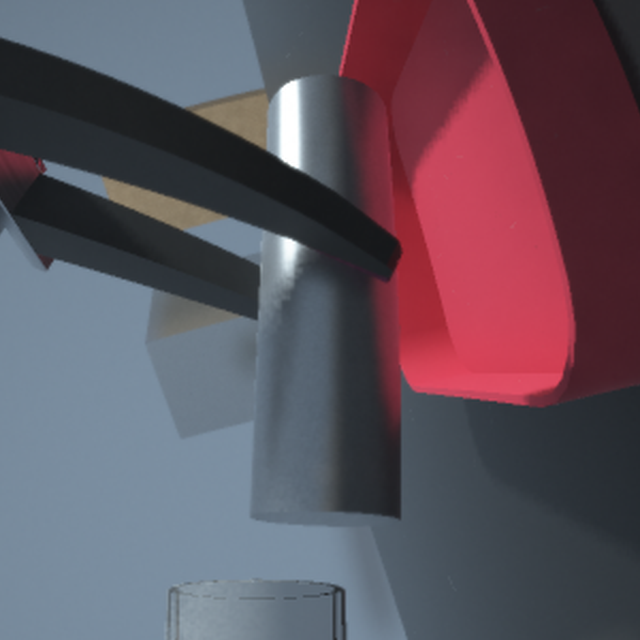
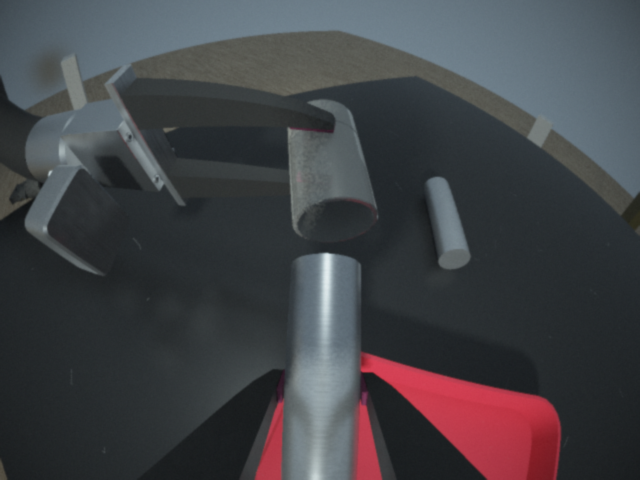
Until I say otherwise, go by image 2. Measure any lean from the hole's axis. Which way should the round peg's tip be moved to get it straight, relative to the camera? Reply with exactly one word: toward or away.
away
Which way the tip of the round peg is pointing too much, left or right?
It points too much to the right.
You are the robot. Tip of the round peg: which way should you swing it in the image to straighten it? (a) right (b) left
b
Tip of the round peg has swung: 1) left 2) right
2
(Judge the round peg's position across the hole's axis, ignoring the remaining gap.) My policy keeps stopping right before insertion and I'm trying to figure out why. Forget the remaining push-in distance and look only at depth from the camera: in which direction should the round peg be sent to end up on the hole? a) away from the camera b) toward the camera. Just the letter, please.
b
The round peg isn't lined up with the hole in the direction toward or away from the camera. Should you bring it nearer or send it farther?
Nearer
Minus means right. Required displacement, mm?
-5.9 mm
